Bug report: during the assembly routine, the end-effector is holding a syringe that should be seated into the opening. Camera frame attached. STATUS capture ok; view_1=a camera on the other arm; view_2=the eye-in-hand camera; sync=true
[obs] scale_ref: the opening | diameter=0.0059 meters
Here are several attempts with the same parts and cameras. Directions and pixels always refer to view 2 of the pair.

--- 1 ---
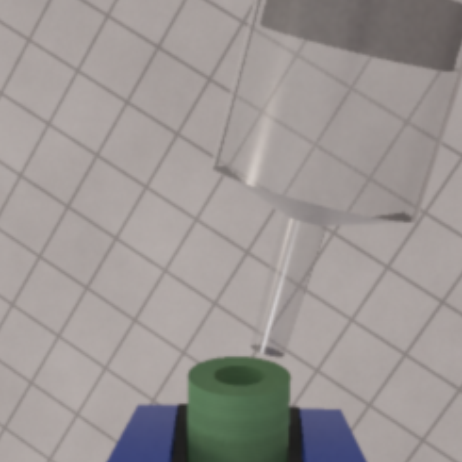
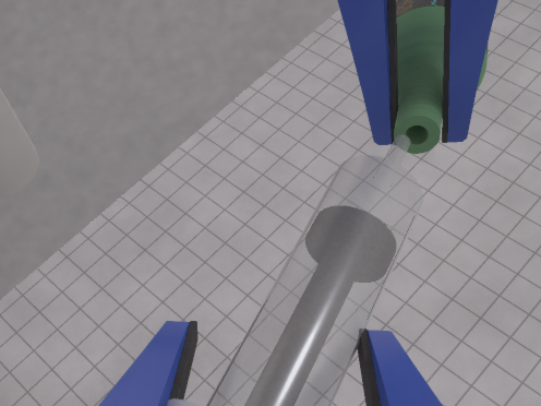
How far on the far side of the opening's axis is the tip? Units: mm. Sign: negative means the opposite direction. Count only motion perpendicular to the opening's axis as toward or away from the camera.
-0.4
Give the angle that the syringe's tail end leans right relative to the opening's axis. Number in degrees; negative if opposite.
-13
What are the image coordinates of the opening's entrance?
(416, 135)
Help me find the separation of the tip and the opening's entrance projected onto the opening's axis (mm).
3.4 mm

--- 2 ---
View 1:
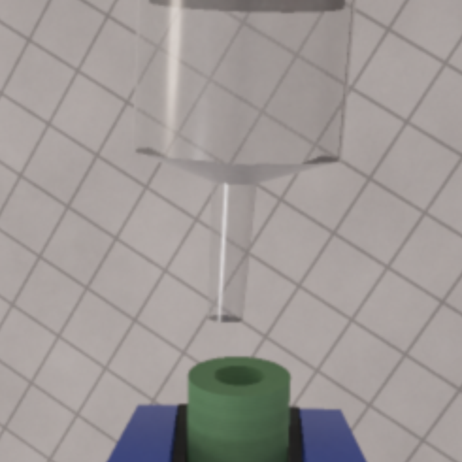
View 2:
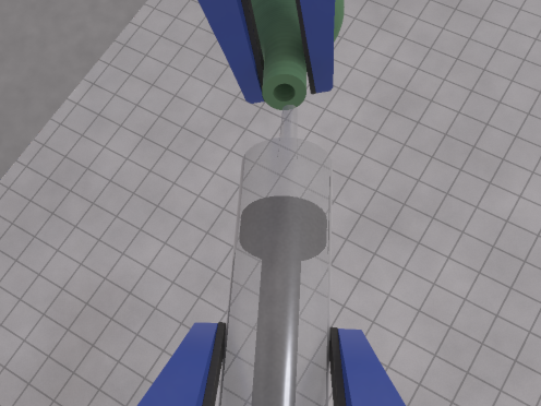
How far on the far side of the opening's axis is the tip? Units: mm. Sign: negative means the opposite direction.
-0.1
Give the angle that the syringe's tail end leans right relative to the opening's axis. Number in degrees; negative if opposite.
-1
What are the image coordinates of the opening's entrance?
(284, 92)
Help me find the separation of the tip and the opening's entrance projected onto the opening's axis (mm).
6.8 mm

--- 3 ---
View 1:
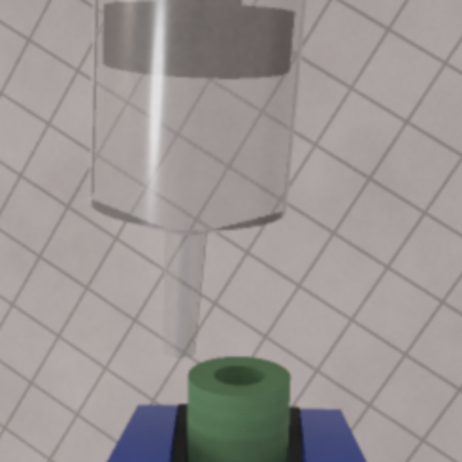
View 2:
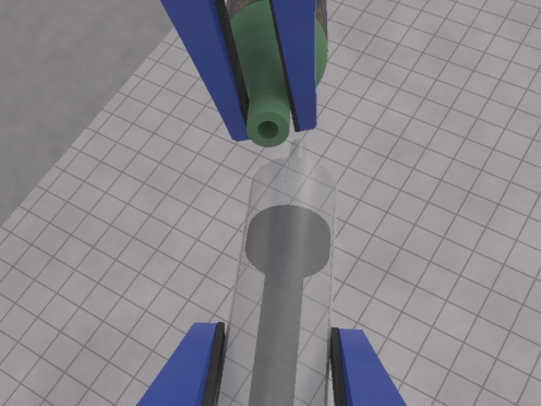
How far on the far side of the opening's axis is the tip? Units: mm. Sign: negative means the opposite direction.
4.4
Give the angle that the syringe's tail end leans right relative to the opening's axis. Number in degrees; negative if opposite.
-3
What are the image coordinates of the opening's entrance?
(268, 130)
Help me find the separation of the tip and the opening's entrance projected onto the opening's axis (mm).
0.3 mm

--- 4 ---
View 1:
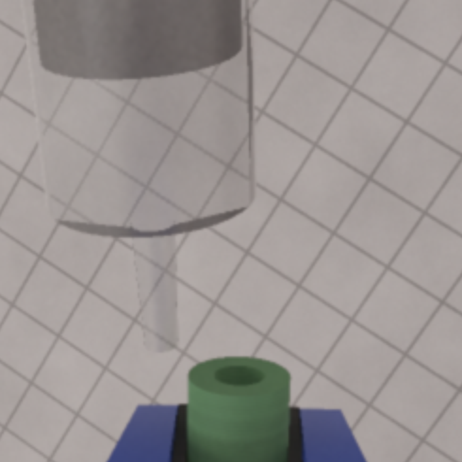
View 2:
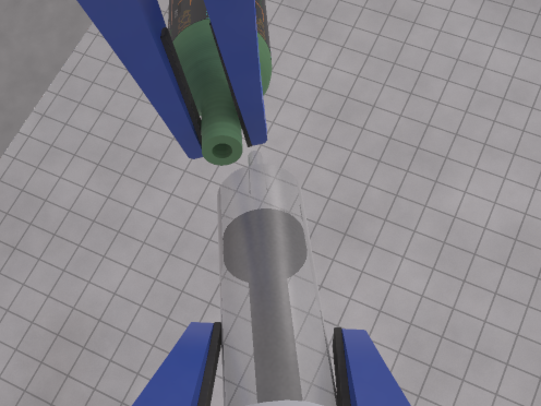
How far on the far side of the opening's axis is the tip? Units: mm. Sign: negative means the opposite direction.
-0.1
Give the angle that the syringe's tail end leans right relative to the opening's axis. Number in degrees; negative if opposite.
1
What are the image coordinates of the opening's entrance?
(222, 151)
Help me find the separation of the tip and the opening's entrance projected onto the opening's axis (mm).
2.9 mm

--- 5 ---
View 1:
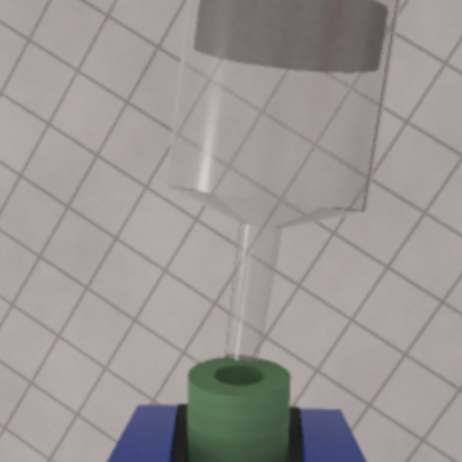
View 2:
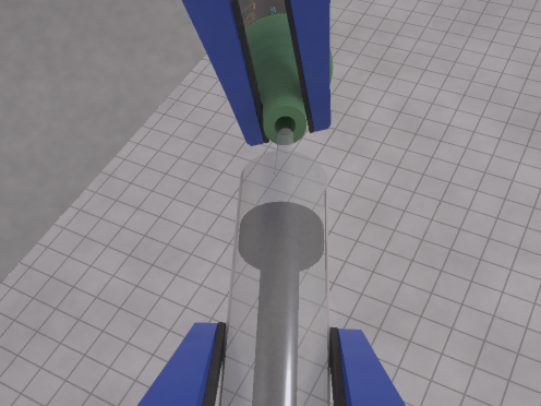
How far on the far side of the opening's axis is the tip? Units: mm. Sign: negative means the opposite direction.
1.4
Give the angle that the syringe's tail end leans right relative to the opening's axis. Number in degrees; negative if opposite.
-6
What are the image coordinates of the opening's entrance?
(285, 126)
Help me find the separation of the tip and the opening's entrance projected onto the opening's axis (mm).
1.7 mm
